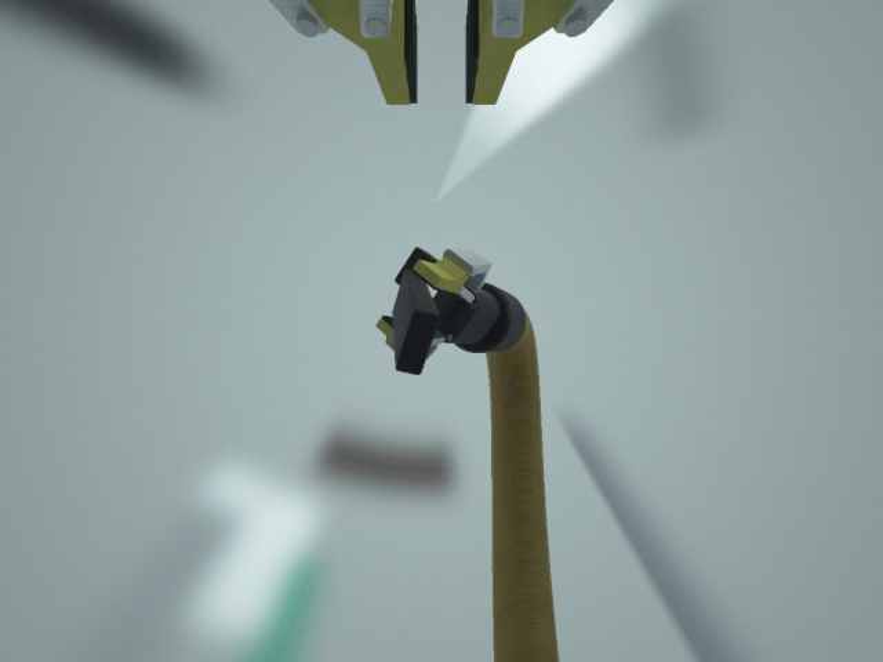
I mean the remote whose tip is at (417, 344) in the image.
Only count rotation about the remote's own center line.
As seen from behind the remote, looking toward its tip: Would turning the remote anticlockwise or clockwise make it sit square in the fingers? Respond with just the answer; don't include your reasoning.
anticlockwise

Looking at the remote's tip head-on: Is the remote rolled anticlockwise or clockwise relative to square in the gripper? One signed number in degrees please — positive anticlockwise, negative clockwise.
16

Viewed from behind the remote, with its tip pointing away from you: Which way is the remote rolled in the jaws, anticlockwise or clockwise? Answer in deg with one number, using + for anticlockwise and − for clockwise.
-16

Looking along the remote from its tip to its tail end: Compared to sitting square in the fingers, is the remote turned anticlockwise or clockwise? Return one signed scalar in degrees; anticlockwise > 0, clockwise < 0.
16
